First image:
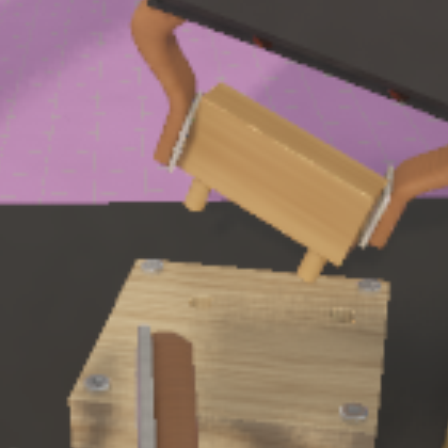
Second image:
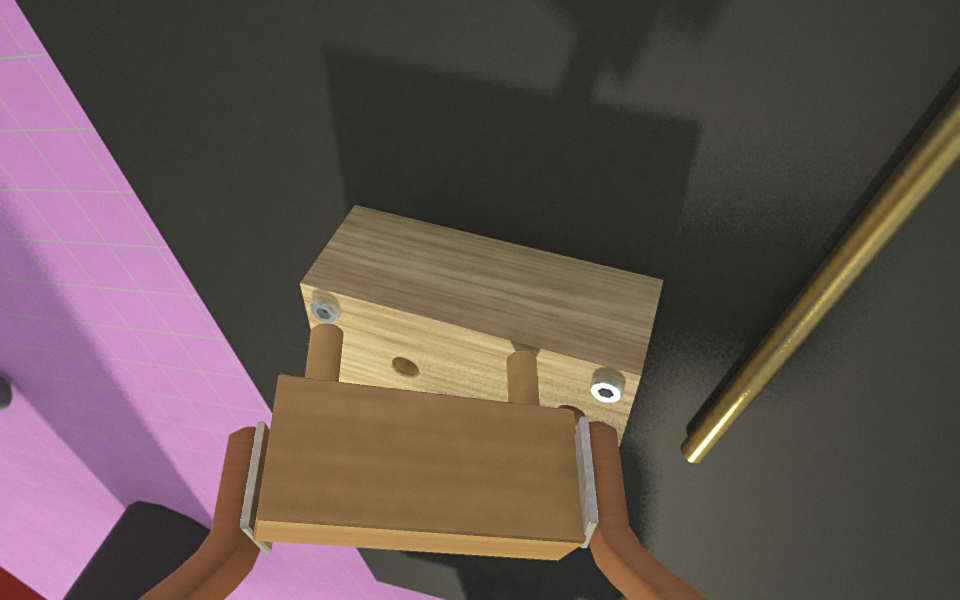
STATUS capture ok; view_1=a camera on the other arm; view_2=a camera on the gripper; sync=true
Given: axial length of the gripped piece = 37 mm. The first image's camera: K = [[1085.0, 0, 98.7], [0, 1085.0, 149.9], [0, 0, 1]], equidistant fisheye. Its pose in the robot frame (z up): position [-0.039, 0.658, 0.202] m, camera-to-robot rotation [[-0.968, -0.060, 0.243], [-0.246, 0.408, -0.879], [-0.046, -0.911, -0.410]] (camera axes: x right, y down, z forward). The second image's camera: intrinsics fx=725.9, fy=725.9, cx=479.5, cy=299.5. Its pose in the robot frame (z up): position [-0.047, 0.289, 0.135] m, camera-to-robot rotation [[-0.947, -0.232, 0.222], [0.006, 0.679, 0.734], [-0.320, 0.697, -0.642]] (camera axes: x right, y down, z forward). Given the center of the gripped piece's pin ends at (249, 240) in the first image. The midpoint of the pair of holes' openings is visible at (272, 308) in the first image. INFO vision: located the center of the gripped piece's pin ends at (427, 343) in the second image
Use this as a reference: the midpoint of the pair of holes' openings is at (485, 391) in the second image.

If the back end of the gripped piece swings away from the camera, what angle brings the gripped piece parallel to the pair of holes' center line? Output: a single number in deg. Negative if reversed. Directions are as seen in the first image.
+12
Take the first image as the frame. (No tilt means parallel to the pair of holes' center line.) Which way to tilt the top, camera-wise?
Away from the camera.
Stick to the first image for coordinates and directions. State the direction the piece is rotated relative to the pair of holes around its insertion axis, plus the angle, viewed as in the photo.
clockwise, 17°
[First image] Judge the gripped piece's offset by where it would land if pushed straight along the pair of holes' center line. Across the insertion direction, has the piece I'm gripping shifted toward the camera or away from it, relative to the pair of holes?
It has shifted away from the camera.
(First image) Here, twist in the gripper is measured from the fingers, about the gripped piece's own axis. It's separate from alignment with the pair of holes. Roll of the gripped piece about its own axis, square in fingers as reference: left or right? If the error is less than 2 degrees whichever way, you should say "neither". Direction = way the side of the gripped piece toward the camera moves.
Left
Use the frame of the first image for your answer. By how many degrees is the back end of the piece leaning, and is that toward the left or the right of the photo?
18°, toward the right.
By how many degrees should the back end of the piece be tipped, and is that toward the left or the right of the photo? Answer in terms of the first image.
18°, toward the left.
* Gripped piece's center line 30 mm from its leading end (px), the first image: (286, 158)
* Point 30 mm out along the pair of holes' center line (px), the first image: (275, 207)
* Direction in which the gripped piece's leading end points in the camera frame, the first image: [-0.24, 0.76, 0.60]
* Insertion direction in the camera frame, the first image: [0.05, 0.91, 0.41]
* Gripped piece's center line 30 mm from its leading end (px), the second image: (423, 499)
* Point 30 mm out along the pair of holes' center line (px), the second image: (435, 514)
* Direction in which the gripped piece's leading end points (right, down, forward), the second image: [-0.01, -0.83, 0.55]
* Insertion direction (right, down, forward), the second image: [0.32, -0.70, 0.64]
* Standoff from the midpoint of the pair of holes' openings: 8 mm
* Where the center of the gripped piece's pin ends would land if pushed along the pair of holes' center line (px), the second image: (442, 314)
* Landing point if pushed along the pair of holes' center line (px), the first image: (248, 264)
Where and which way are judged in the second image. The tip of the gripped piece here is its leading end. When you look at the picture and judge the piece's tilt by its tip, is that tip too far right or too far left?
The tip is too far left.
